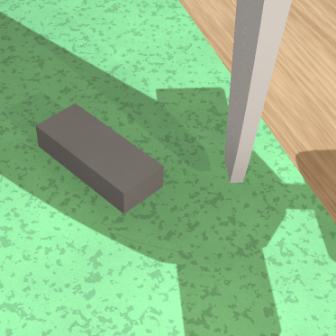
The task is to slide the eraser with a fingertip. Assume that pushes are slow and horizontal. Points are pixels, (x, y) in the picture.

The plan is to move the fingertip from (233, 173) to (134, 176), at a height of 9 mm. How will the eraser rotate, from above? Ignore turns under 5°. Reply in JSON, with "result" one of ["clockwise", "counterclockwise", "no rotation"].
{"result": "clockwise"}
